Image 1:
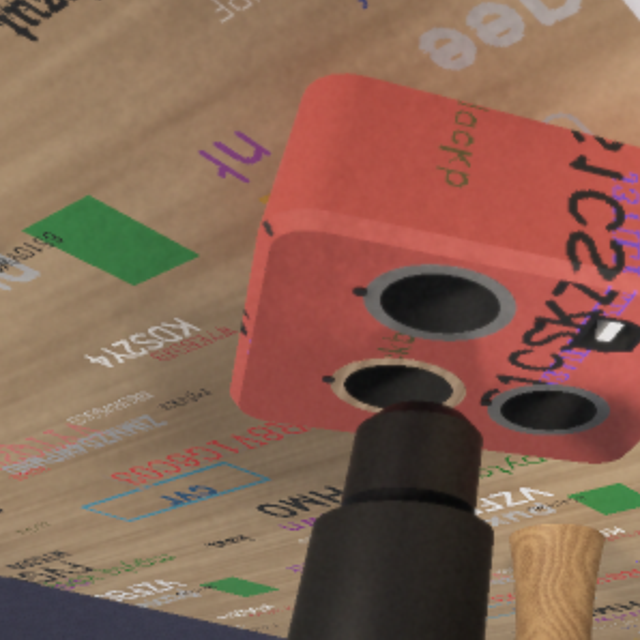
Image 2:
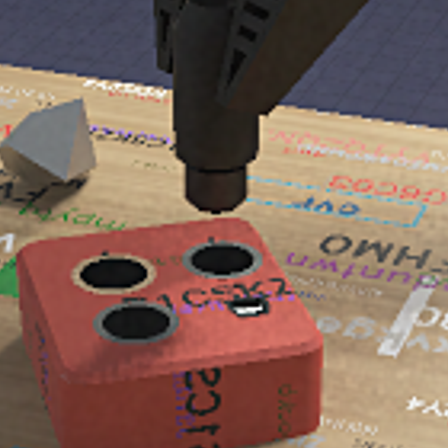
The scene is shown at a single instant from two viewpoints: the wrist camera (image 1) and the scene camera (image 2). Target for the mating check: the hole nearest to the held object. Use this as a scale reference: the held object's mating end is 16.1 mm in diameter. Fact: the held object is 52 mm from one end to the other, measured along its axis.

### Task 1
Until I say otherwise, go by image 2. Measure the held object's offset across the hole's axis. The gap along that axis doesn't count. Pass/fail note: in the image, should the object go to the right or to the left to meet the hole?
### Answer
To the right
